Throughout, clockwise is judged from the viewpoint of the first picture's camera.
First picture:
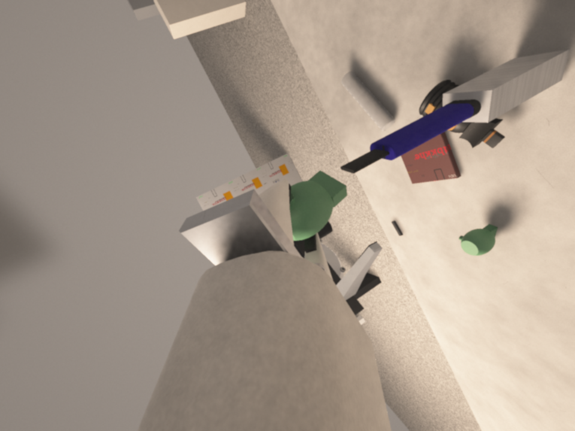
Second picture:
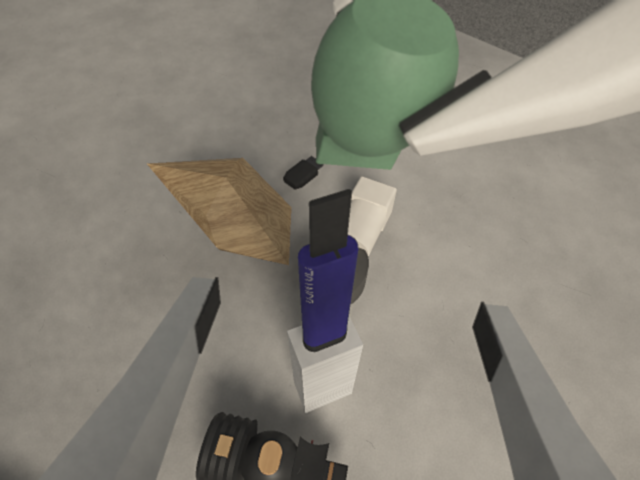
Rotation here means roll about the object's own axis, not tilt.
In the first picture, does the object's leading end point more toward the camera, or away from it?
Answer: Away
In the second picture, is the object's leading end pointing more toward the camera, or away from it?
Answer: Away
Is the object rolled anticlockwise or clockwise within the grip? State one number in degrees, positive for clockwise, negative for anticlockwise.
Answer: +20
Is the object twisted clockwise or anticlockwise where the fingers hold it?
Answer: Clockwise
